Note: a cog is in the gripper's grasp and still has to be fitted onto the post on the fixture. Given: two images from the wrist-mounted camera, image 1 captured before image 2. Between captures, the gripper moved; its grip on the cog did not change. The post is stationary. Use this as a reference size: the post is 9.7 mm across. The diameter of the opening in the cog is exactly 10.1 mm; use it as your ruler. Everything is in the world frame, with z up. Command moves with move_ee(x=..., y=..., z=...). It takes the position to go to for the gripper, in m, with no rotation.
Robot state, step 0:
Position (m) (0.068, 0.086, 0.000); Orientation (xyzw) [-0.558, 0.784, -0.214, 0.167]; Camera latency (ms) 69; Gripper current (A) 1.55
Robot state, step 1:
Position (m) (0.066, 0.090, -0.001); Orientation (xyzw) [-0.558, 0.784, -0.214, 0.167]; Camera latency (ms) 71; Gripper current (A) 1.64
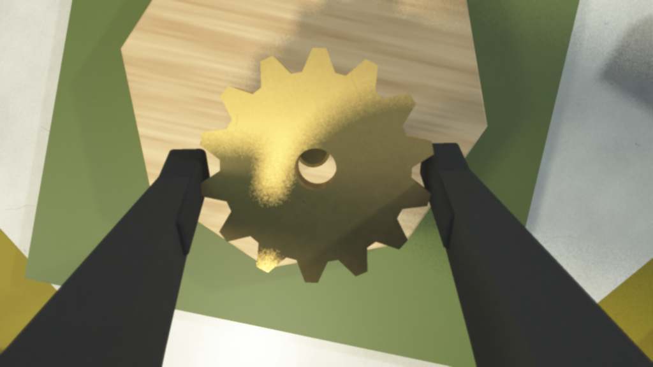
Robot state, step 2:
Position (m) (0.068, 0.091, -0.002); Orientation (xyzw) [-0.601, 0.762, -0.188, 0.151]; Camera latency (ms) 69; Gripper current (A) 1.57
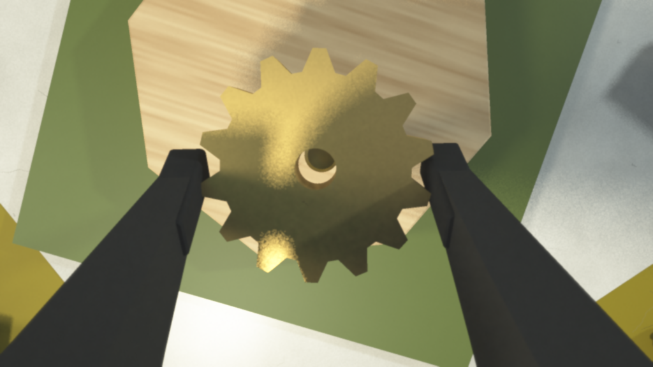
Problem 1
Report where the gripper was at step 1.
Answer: (0.066, 0.090, -0.001)

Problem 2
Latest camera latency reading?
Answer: 69 ms

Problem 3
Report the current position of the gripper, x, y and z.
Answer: (0.068, 0.091, -0.002)

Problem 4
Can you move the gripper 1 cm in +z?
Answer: move_ee(x=0.068, y=0.091, z=0.008)
